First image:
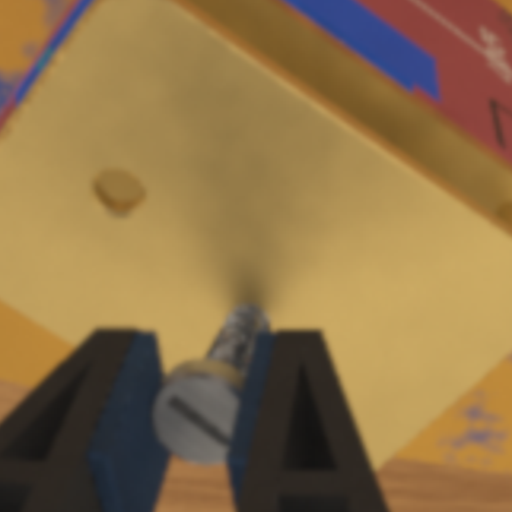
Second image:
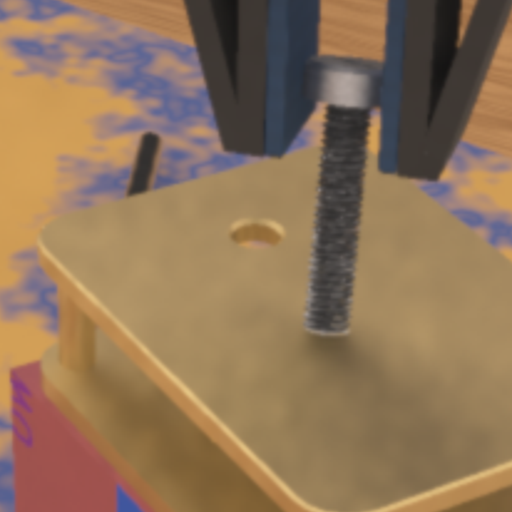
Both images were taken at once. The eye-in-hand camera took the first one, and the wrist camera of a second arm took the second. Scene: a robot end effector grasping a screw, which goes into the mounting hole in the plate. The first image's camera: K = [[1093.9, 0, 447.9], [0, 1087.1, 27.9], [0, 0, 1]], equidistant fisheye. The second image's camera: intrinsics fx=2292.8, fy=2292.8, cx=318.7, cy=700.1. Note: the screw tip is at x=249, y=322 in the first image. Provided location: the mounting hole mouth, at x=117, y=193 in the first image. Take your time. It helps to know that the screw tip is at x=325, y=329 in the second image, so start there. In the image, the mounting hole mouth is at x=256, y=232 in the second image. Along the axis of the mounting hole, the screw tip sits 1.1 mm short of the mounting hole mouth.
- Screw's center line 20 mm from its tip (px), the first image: x=220, y=379
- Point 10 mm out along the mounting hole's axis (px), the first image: x=101, y=237
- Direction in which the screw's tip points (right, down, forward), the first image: [-0.01, -0.07, 1.00]
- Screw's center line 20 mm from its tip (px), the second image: x=342, y=166
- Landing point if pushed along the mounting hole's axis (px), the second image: x=325, y=337
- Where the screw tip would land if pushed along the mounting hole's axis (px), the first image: x=250, y=318
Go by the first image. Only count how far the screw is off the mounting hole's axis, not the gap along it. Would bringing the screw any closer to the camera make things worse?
No
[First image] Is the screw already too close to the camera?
No
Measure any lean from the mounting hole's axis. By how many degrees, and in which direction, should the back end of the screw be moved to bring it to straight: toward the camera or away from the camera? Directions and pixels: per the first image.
18°, away from the camera
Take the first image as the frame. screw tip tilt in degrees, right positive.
9
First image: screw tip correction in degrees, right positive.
-9
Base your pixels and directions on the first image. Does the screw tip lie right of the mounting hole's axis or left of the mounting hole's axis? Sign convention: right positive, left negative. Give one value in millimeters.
20.7
